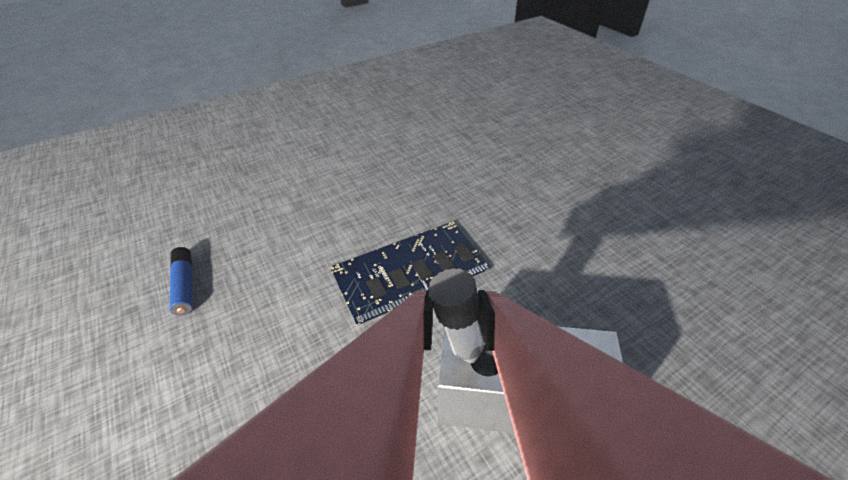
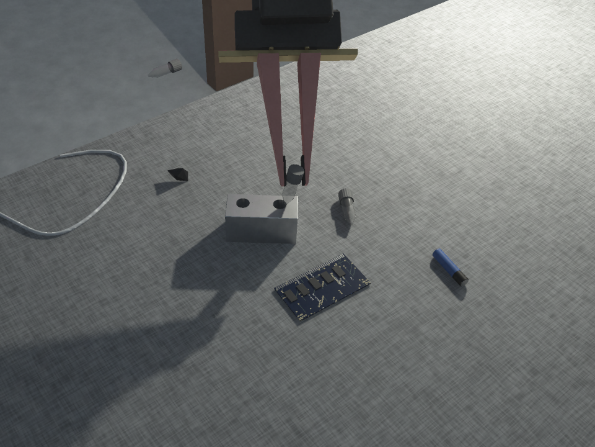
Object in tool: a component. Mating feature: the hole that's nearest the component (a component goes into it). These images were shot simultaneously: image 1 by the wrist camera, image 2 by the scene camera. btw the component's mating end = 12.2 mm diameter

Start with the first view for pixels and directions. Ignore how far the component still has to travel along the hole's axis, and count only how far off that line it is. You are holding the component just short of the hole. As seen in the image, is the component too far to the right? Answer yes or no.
No
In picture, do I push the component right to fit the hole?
Yes
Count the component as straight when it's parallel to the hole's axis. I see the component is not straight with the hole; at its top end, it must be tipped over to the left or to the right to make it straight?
It must be tipped to the right.
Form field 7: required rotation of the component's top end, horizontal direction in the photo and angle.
Right, 11°
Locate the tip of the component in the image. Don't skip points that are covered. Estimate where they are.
(471, 359)
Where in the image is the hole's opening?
(486, 360)
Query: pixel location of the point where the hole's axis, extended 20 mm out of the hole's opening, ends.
(491, 332)
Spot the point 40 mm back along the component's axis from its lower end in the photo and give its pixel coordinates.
(454, 297)
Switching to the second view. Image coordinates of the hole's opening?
(279, 204)
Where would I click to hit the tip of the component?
(285, 203)
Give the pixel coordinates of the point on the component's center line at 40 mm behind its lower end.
(295, 174)
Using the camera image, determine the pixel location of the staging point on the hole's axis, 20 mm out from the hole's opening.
(280, 189)
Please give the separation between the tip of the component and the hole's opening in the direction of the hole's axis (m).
0.0004 m
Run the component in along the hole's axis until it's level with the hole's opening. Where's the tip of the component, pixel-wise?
(285, 204)
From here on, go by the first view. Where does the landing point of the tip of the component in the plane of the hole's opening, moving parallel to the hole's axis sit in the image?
(471, 360)
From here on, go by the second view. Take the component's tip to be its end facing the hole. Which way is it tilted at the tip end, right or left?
left
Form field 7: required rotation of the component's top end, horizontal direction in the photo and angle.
Left, 11°
